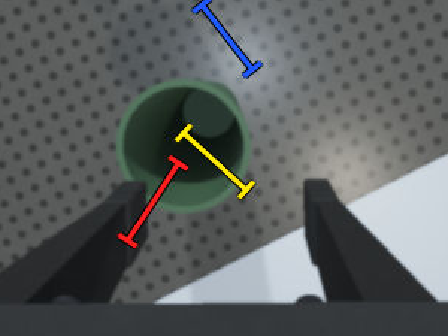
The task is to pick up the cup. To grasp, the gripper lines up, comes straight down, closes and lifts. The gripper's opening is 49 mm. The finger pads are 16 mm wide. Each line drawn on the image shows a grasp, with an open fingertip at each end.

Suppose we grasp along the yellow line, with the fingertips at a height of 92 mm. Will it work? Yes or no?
Yes
